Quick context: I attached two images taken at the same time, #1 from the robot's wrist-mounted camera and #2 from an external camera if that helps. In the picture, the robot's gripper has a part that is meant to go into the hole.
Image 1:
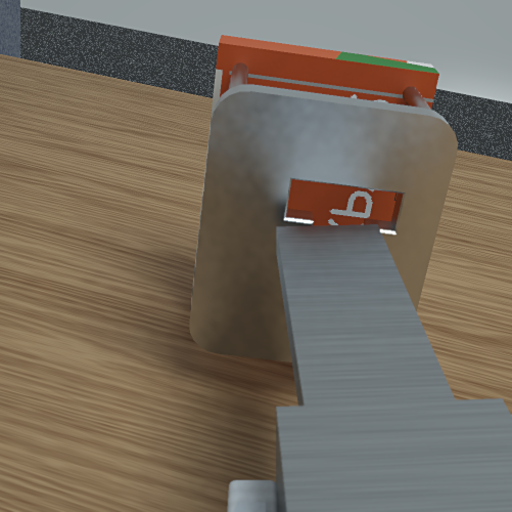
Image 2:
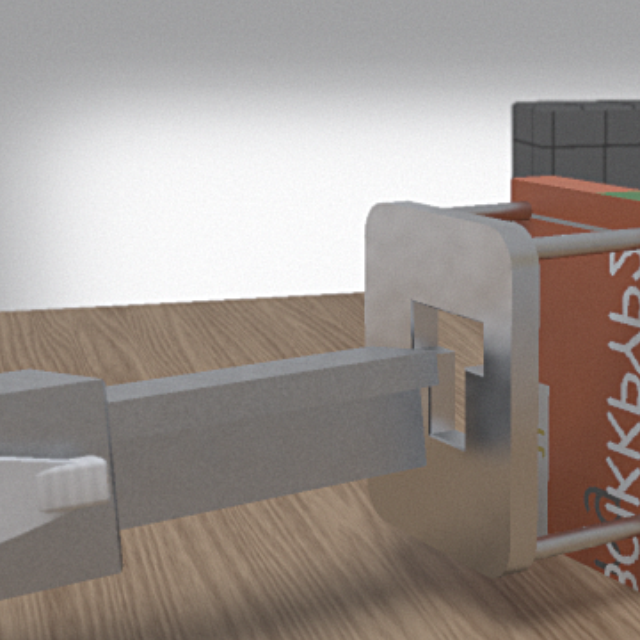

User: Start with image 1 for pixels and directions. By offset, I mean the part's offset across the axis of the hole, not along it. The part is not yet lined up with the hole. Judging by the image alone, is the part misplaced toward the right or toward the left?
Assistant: Toward the left

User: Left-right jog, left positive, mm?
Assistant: -4.8 mm

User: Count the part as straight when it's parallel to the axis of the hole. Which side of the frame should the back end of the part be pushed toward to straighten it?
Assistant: Left

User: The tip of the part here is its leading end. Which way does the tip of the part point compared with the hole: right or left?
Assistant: Left

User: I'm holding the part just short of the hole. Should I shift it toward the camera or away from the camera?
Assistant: I should shift it toward the camera.

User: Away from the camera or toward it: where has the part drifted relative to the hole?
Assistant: Away from it

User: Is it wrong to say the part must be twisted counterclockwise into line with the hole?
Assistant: Yes

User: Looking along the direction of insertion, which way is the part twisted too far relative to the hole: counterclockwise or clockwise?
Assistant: counterclockwise

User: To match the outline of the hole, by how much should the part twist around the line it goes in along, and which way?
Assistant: Clockwise, 8°.
